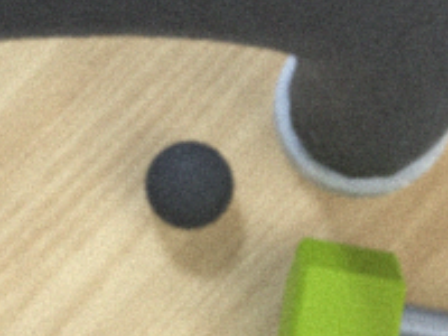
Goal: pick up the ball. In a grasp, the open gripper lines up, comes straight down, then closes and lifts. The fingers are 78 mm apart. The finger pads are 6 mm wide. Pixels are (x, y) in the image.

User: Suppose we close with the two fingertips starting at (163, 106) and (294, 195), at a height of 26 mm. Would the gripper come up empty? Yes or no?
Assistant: Yes
